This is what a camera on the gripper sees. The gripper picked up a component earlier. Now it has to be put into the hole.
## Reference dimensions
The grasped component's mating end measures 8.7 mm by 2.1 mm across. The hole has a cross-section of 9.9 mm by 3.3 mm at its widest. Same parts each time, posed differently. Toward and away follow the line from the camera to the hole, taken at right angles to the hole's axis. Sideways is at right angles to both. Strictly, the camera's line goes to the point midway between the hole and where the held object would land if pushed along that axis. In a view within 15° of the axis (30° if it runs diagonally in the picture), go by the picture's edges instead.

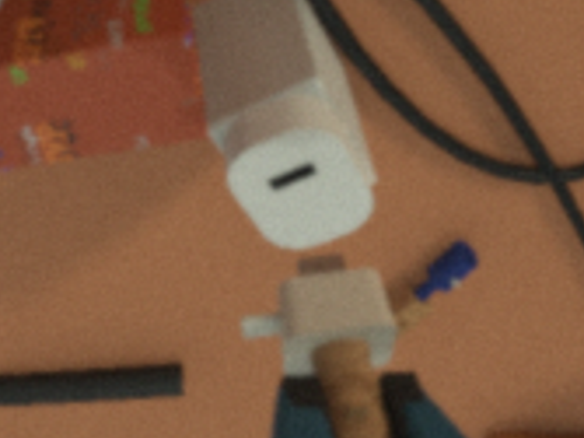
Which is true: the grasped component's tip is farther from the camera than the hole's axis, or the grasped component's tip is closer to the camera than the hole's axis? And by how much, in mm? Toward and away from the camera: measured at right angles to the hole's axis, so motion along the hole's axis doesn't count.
Closer, 0.9 mm
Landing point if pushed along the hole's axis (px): (301, 171)

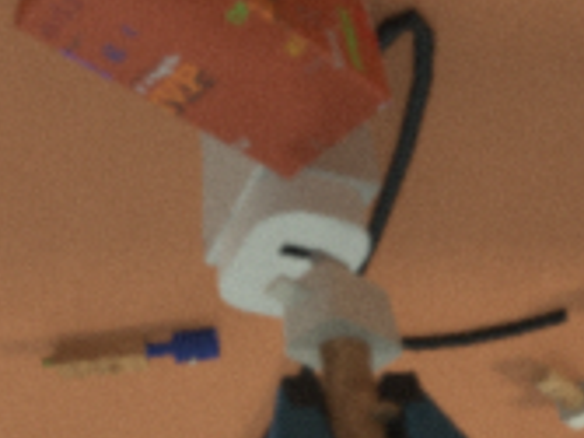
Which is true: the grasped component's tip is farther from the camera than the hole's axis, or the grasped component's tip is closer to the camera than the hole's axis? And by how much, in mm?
Closer, 7.9 mm
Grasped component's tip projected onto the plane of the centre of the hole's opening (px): (325, 225)

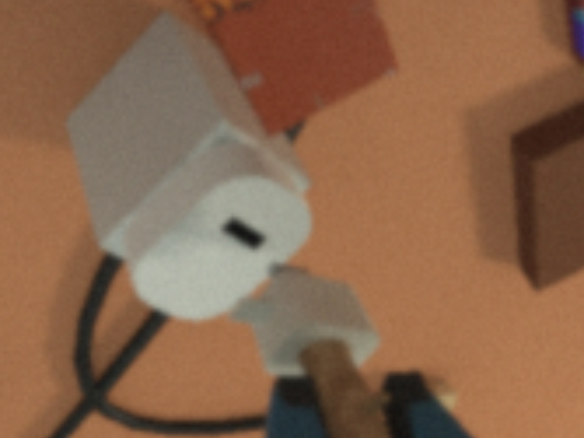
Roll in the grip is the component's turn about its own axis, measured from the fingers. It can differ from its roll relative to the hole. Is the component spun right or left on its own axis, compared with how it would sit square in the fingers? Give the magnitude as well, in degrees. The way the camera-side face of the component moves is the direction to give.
Right, 23.4°
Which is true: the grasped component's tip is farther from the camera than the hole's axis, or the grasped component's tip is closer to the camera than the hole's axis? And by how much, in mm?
Farther, 8.4 mm
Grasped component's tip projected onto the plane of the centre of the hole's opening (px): (279, 251)

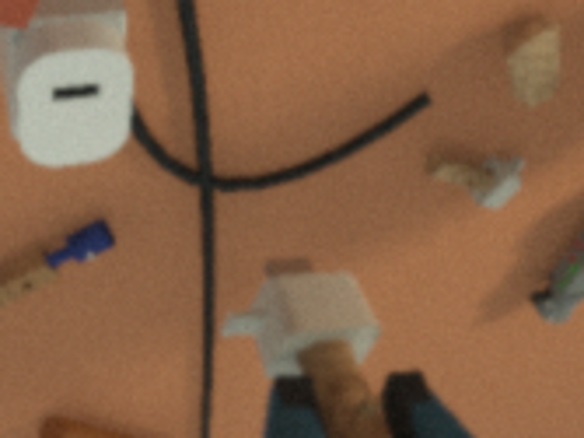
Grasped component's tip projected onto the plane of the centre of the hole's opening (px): (205, 71)

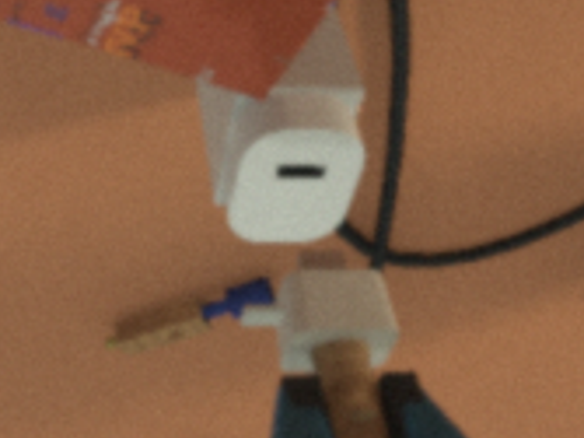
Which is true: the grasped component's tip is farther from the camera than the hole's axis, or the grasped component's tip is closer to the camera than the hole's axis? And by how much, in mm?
0.0 mm
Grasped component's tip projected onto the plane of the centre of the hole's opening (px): (301, 171)

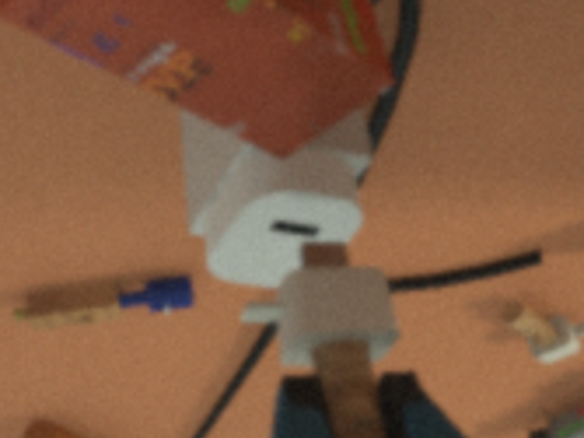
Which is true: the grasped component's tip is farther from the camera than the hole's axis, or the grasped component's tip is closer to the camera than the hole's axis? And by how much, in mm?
Closer, 7.3 mm
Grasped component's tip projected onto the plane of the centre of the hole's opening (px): (315, 204)

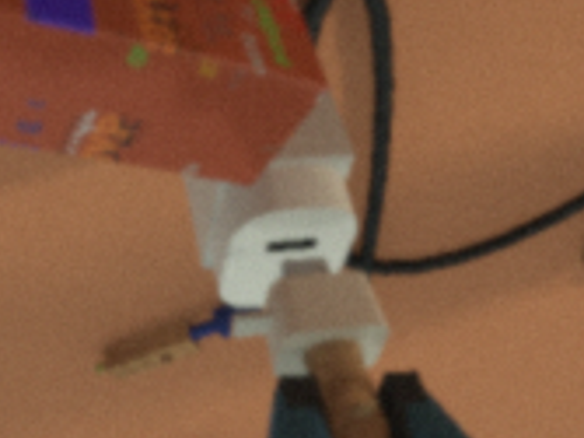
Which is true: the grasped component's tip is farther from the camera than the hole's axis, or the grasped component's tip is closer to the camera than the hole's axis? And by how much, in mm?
Closer, 3.5 mm
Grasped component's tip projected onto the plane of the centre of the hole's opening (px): (294, 234)
